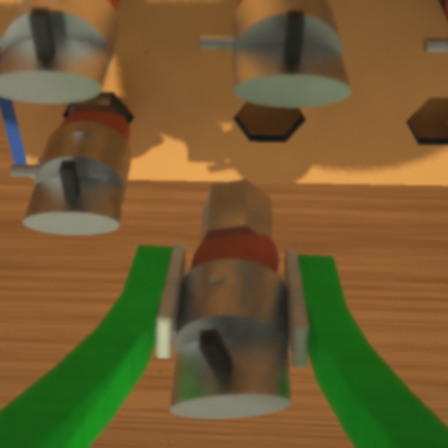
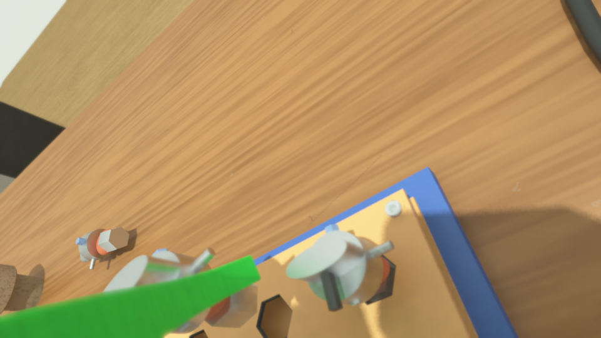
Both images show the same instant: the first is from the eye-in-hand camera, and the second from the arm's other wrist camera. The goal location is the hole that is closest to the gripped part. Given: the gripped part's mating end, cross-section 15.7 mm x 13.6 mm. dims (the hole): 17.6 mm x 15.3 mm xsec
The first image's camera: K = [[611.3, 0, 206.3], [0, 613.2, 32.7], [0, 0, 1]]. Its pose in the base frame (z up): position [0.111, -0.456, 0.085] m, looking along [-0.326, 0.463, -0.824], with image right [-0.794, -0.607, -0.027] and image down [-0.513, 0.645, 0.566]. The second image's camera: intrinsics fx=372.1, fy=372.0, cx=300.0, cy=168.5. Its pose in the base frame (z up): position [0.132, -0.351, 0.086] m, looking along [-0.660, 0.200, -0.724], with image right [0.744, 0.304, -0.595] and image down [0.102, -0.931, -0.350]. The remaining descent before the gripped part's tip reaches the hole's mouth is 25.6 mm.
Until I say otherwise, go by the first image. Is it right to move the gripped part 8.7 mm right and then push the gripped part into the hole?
No. Tilt the gripped part's back end 2° right, pivoting on its tip. Turn it 17° clockwise, as seen from its back end. Then make that move, and push it straight in.
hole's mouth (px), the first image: (269, 119)
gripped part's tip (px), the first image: (236, 201)
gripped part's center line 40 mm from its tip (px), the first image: (229, 389)
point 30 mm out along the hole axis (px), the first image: (277, 215)
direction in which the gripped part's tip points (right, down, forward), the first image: [0.07, -0.55, 0.83]
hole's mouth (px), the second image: (273, 319)
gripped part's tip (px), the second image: (241, 301)
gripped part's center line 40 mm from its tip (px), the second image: (131, 286)
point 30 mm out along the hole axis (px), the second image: (213, 313)
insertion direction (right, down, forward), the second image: [0.59, 0.35, 0.72]
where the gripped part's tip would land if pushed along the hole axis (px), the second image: (290, 308)
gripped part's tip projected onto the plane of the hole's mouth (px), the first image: (235, 122)
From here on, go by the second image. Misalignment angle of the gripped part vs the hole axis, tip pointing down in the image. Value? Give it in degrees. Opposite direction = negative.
0
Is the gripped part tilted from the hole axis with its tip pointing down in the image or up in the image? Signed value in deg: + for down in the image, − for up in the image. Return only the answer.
0
